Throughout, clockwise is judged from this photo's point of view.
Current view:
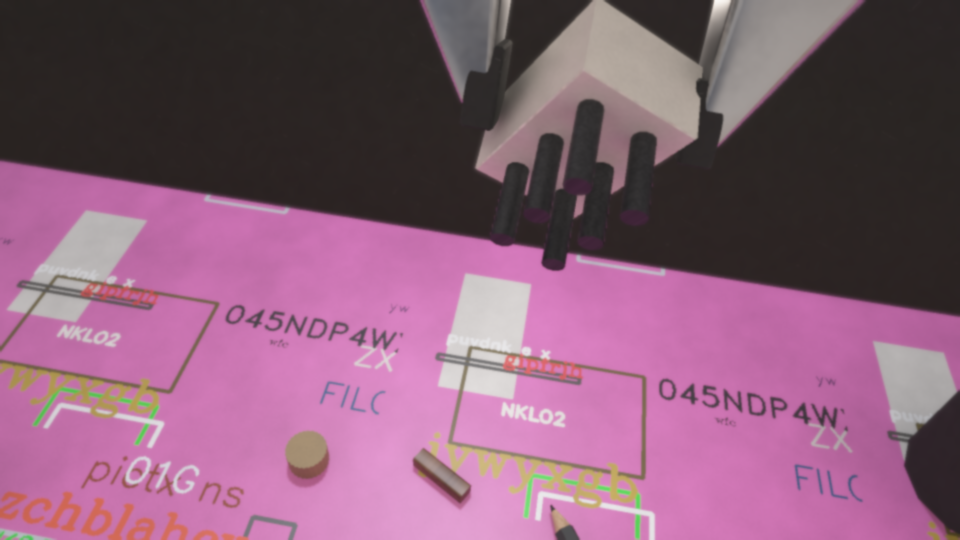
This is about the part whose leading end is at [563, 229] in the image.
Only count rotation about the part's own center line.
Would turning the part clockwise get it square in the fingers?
No
